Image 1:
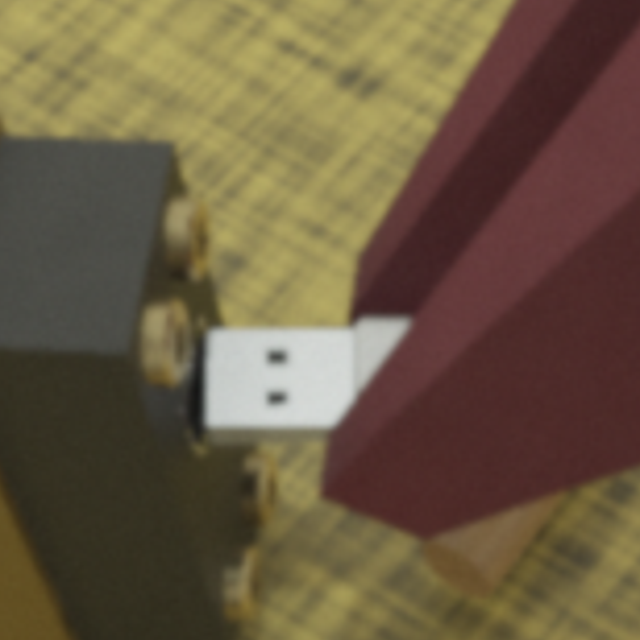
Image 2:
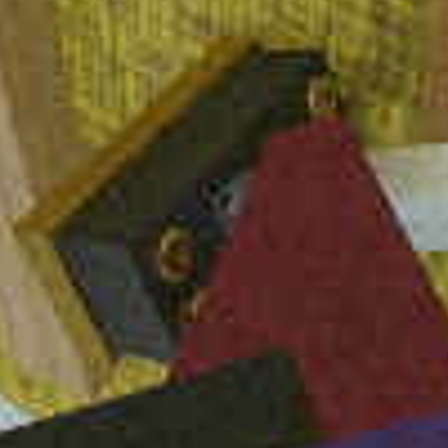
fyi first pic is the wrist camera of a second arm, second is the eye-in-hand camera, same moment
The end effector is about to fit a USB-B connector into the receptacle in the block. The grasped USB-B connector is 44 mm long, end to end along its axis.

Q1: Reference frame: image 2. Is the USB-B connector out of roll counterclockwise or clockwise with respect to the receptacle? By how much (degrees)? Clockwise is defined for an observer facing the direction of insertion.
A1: 14 degrees counterclockwise
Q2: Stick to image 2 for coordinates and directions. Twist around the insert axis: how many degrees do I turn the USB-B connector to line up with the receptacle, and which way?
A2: 14°, clockwise
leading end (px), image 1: (209, 393)
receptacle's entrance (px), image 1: (200, 393)
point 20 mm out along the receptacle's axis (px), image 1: (444, 405)
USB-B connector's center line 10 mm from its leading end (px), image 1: (333, 393)
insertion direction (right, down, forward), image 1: [-0.99, -0.06, 0.09]
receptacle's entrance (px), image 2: (244, 209)
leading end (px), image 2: (248, 208)
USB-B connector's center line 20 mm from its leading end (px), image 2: (366, 202)
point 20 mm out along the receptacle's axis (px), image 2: (361, 225)
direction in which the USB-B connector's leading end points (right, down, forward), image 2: [-0.74, 0.17, 0.65]
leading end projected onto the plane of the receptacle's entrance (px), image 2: (244, 208)
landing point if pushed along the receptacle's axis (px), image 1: (200, 393)
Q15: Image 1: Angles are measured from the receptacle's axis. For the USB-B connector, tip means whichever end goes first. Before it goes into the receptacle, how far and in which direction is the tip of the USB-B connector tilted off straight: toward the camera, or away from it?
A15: 8° toward the camera
